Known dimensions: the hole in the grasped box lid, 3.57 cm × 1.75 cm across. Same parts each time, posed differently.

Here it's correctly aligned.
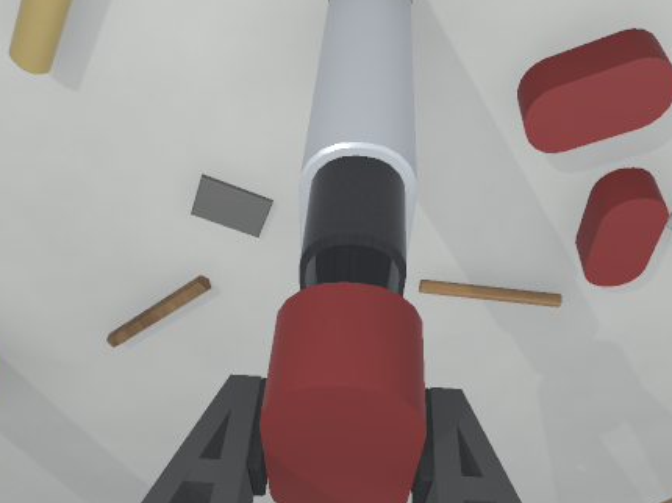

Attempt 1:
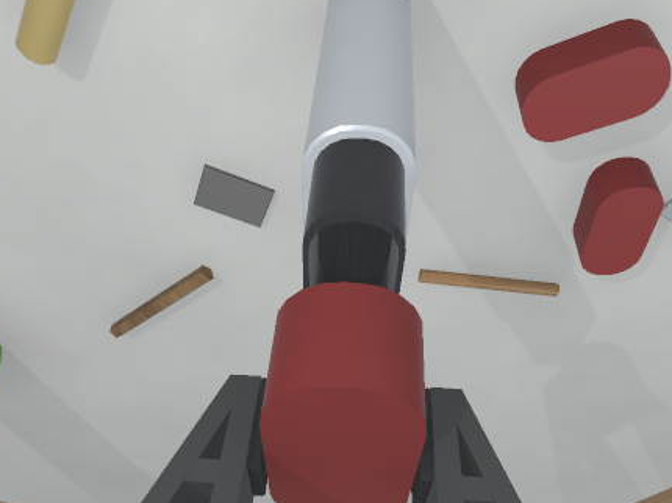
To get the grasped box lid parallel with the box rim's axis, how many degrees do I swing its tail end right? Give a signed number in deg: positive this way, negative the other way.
0
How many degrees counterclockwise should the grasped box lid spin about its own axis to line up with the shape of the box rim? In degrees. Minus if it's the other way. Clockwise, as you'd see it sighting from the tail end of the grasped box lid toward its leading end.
0
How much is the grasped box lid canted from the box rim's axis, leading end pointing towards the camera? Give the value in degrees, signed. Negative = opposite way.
0
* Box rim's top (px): [351, 291]

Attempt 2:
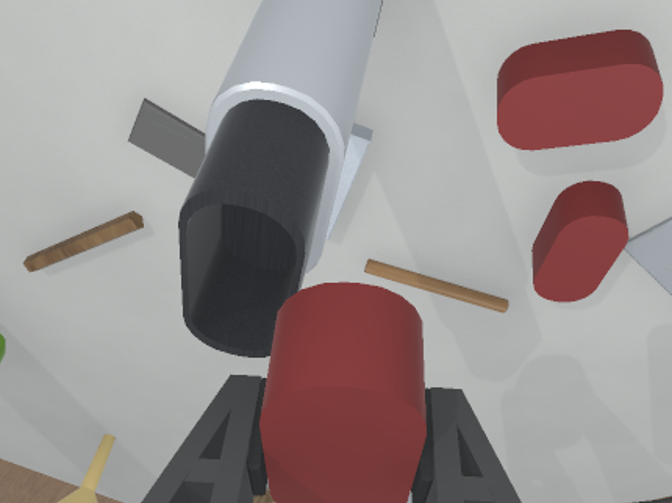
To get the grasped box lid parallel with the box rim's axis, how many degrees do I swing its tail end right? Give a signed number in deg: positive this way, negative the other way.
-5
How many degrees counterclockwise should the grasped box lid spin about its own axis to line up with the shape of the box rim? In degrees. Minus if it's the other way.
-9
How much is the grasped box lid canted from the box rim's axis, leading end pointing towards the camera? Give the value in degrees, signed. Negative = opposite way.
-3
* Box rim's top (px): [238, 287]

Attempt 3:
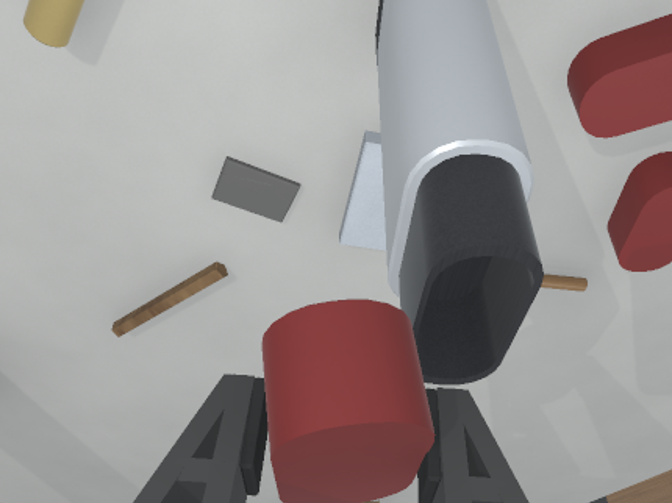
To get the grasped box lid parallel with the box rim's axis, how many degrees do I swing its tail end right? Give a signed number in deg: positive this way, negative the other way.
-7
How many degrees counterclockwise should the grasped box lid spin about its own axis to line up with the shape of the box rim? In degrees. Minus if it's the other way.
-2
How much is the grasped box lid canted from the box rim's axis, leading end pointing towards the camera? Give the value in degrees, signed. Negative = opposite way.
9
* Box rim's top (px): [466, 325]

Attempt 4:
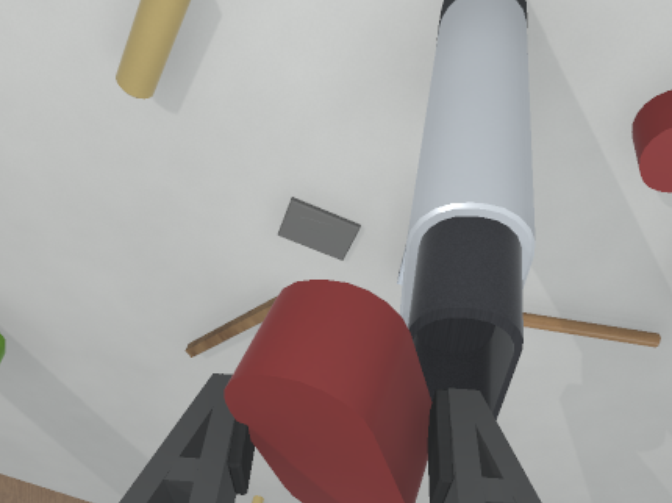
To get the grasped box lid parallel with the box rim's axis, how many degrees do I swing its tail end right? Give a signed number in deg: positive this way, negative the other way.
10
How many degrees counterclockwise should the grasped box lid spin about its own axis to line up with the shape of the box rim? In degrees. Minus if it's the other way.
-17
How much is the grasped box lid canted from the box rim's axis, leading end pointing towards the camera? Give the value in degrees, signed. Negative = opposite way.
0
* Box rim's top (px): [454, 382]

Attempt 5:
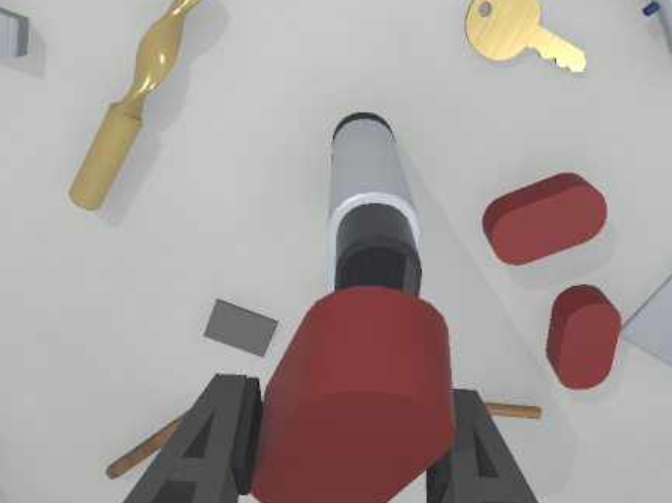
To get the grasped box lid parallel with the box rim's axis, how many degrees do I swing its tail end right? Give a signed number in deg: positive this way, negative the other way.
4
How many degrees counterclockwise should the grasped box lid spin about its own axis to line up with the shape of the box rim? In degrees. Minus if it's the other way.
20
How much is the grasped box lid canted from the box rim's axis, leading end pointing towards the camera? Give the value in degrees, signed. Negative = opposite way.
20
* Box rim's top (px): [374, 318]

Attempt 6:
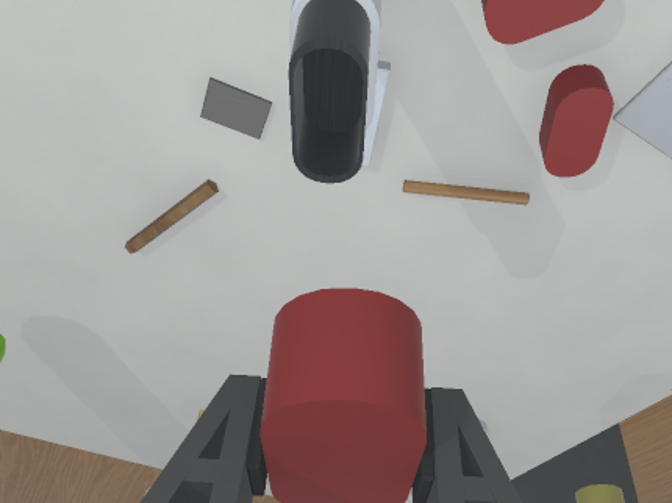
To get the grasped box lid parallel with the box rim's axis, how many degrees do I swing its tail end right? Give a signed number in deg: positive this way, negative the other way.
-1
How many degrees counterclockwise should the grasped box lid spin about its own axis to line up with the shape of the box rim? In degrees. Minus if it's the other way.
0
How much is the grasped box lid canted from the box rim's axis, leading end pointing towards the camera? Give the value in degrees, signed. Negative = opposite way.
2
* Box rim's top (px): [328, 118]

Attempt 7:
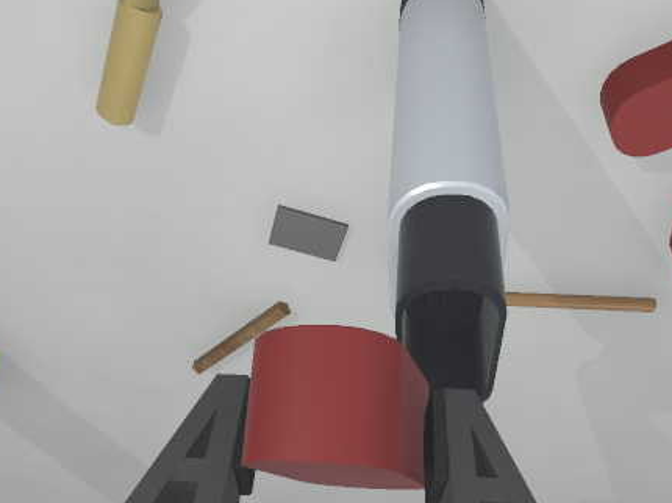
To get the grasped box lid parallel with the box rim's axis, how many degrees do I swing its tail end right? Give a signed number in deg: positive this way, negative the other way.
0
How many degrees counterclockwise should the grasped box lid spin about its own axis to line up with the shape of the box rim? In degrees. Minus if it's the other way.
-10
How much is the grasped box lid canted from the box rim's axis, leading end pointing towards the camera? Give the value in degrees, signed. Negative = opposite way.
21
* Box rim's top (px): [447, 355]
